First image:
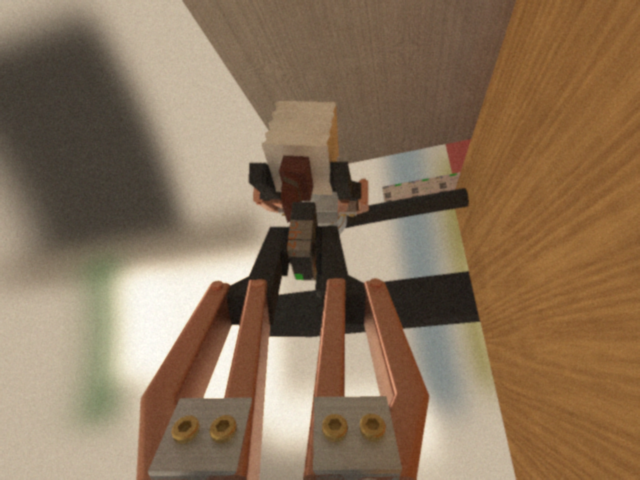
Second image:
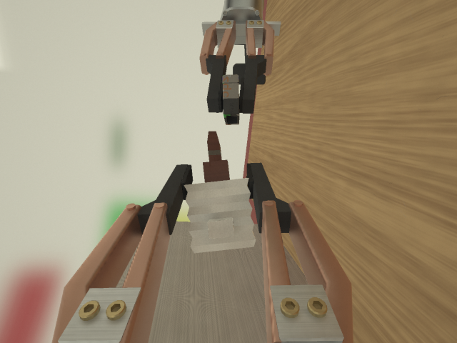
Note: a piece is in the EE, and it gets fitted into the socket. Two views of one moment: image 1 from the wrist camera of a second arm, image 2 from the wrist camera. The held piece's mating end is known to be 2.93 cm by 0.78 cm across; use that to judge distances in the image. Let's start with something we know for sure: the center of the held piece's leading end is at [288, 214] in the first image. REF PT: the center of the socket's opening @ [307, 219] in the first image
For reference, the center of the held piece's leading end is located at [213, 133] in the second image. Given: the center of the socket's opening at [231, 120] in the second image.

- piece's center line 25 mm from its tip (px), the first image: [296, 183]
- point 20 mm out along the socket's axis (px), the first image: [309, 191]
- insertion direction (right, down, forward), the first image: [-0.07, 0.86, -0.51]
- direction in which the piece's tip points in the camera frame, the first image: [-0.15, 0.85, -0.50]
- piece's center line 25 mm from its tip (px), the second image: [216, 167]
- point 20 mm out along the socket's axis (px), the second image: [232, 145]
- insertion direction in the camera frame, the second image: [-0.02, -1.00, 0.03]
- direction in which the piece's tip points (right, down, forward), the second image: [-0.11, -0.99, 0.03]
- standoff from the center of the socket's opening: 1.28 cm
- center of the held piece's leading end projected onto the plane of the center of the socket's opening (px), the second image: [212, 116]
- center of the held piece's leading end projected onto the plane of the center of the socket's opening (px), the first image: [286, 232]

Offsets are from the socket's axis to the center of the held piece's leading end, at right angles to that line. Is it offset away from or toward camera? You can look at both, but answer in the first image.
Away

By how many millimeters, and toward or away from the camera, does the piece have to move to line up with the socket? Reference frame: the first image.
15.6 mm toward the camera.

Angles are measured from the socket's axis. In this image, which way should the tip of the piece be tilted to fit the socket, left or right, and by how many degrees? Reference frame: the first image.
Right, 5 degrees

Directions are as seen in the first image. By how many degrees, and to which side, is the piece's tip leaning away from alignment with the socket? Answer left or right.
5 degrees, left

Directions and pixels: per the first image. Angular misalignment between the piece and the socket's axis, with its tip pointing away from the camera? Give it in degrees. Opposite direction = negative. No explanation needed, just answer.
1

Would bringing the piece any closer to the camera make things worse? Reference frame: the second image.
Yes

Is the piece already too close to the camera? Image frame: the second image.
Yes
